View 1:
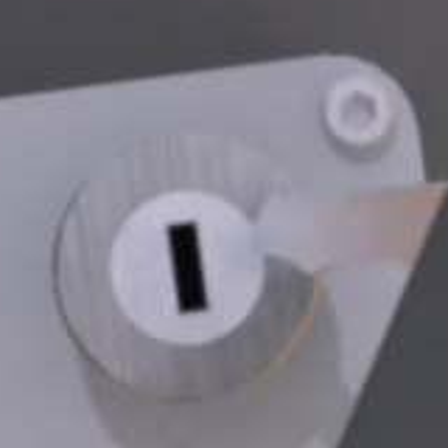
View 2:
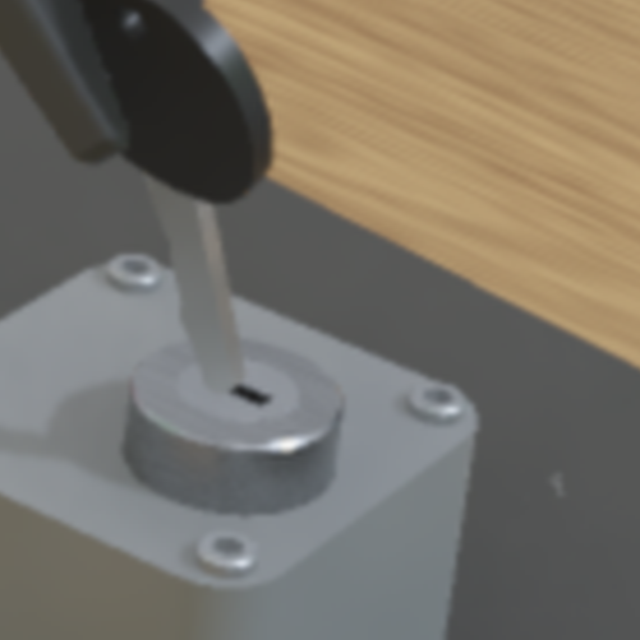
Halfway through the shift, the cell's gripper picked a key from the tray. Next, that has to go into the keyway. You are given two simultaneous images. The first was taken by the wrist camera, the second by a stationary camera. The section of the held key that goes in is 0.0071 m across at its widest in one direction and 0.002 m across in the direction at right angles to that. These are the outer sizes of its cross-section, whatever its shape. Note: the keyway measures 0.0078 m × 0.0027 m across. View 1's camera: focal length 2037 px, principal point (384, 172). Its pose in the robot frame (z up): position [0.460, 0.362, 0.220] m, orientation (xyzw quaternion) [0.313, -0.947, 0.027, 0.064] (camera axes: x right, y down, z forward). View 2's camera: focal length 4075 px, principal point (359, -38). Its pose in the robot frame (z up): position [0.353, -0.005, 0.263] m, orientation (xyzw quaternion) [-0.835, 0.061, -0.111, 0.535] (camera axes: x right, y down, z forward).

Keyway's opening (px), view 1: (187, 267)
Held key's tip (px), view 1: (263, 240)
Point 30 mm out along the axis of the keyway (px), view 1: (205, 282)
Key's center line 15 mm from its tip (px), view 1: (353, 236)
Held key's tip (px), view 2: (218, 385)
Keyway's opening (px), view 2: (237, 389)
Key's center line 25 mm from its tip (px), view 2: (184, 223)
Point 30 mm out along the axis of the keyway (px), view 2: (269, 138)
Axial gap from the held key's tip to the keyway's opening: 3.8 mm
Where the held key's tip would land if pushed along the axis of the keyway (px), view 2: (214, 417)
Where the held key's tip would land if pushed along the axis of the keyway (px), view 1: (259, 239)
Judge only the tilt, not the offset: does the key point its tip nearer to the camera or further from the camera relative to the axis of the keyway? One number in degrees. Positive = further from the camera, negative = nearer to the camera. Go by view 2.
20
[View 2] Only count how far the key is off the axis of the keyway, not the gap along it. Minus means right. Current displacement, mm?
2.0 mm
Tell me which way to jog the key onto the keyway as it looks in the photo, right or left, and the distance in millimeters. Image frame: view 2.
Right, 2.0 millimeters
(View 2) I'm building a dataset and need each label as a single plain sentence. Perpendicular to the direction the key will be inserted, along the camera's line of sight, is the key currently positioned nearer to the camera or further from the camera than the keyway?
It is positioned nearer to the camera.
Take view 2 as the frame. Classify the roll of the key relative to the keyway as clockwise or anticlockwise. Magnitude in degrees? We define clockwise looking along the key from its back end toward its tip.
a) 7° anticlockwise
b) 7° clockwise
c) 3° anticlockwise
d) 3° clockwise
b
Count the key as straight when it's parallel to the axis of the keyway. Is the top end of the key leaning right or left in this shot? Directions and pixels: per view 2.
Left.
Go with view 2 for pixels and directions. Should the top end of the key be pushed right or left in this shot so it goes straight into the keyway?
Right.
